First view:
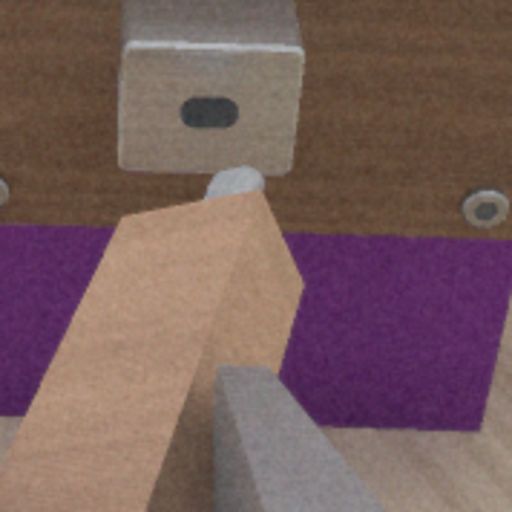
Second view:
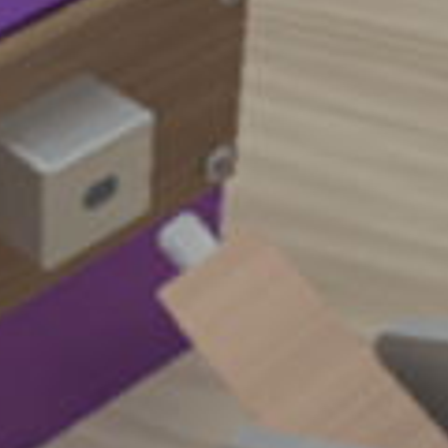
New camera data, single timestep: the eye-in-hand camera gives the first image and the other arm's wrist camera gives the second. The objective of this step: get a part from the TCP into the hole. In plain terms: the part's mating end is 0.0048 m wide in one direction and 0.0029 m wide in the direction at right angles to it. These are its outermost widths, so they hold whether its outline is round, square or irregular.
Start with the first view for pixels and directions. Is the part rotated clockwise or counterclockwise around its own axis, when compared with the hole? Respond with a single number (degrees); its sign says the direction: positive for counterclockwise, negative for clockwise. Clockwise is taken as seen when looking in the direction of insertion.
+27
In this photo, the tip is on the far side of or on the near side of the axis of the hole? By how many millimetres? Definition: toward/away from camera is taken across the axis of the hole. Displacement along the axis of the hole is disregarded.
far side, 0.6 mm
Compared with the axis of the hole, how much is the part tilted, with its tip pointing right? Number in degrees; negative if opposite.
+16
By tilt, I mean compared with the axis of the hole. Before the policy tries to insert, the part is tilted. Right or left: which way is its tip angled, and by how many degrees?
Right, 16 degrees
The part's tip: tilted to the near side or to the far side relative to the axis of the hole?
far side
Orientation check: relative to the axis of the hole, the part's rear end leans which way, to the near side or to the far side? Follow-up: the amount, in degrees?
near side, 4 degrees
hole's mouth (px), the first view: (209, 112)
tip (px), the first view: (238, 182)
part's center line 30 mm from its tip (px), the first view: (144, 425)
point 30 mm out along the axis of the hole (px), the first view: (232, 343)
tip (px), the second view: (176, 229)
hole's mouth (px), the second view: (100, 192)
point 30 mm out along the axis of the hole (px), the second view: (302, 327)
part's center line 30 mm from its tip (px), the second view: (321, 401)
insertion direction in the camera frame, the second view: [-0.66, -0.48, 0.57]
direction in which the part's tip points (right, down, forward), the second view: [-0.41, -0.57, 0.71]
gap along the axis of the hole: 10.0 mm
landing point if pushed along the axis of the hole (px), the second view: (113, 187)
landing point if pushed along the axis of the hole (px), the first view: (230, 115)
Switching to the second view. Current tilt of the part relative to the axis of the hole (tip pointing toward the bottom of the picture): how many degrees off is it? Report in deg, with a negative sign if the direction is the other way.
-12
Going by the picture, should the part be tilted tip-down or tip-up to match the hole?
tip-down
